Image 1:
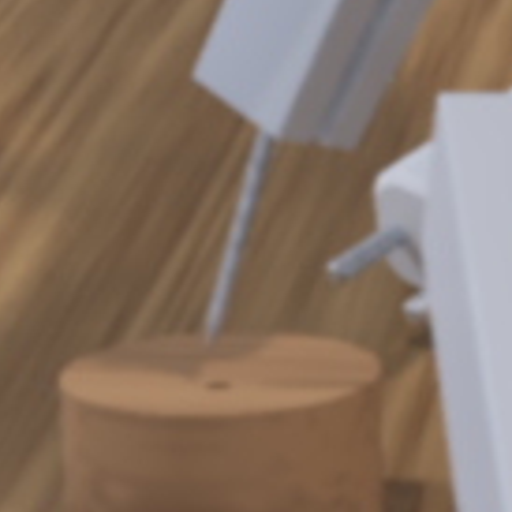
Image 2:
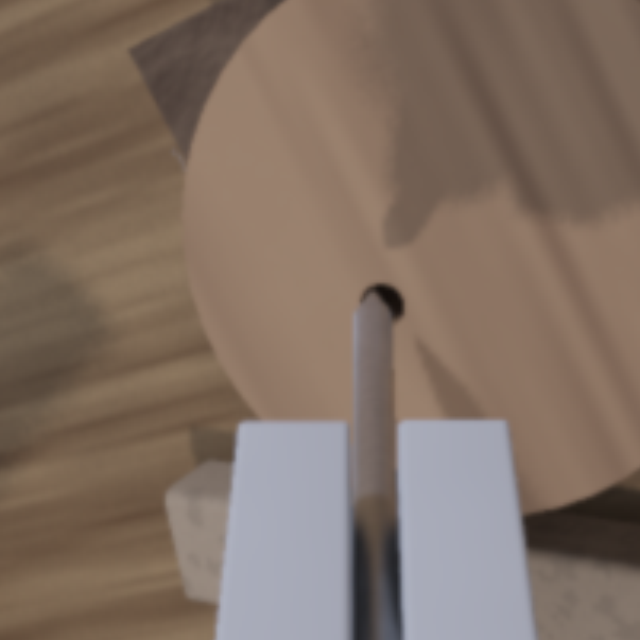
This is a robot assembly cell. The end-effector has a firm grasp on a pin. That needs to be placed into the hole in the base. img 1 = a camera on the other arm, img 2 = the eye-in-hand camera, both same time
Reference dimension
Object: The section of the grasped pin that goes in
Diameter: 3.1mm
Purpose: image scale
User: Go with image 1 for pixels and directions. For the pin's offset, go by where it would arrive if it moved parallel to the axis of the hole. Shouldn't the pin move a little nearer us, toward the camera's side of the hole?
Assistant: Yes

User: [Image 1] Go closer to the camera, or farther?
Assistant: Closer.

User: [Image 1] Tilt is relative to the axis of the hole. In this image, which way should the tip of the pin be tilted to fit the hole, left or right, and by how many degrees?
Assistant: Right, 17 degrees

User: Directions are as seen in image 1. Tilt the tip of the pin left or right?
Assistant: Right
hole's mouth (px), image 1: [218, 386]
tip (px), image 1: [207, 352]
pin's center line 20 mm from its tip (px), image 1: [243, 221]
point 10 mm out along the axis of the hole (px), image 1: [215, 318]
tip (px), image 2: [372, 294]
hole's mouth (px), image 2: [382, 306]
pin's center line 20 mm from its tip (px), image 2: [374, 411]
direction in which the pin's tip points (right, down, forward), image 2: [-0.07, -0.54, 0.84]
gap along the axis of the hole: 4.6 mm
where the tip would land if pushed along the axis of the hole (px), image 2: [383, 281]
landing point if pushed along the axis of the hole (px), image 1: [208, 383]

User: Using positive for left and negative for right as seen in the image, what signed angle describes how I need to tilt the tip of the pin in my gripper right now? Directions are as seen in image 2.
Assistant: -11°

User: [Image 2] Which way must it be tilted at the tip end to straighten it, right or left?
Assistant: right
